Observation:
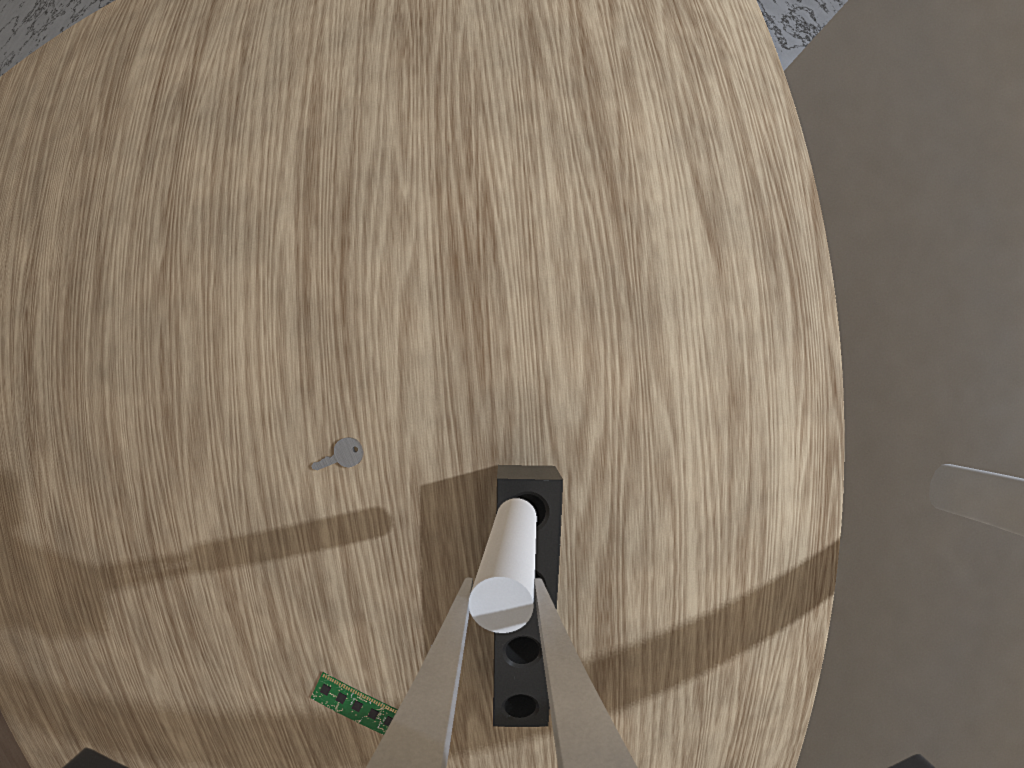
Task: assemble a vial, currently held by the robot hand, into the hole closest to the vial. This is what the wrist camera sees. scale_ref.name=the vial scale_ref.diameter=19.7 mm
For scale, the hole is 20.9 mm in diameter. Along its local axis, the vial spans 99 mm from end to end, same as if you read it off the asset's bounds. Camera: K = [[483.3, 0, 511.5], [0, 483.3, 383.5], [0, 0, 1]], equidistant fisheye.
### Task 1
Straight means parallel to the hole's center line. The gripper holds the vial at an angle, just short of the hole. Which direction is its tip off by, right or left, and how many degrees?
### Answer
Right, 4 degrees
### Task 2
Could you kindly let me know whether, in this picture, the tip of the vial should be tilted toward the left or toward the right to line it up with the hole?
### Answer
The tip should be tilted toward the left.
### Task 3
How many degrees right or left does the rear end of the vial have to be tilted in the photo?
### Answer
4° right.
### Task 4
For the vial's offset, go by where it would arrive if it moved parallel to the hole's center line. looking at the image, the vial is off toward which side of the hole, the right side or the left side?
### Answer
the left side
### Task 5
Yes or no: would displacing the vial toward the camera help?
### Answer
No
